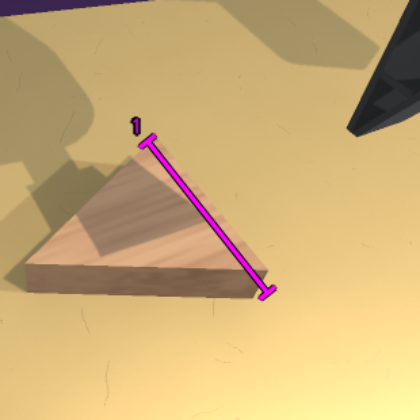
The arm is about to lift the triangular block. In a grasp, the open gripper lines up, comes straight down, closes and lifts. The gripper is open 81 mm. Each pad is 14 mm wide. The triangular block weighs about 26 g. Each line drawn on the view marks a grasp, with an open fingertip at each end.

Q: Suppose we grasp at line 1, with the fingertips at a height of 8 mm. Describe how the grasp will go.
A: It's held firmly, and lifts cleanly.
